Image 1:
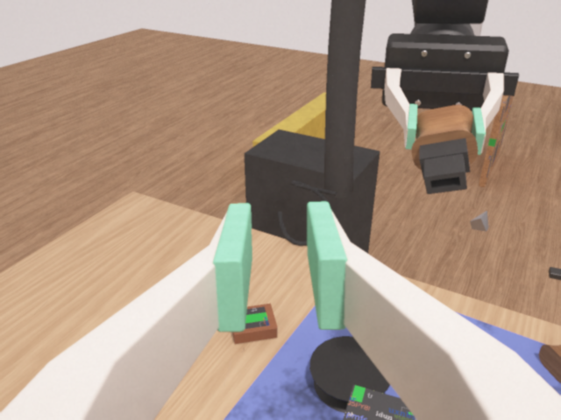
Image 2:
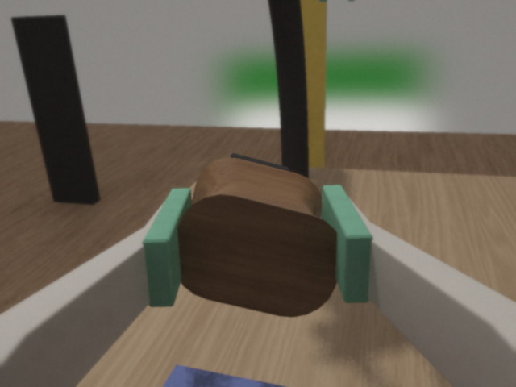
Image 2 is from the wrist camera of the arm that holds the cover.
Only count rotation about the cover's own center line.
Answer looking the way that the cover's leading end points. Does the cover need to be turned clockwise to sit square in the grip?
No
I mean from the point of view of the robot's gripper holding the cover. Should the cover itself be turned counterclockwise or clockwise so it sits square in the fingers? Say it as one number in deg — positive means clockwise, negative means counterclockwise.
-16
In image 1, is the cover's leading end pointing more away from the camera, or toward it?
Toward
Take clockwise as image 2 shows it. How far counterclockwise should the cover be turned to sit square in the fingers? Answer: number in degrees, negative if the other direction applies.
16
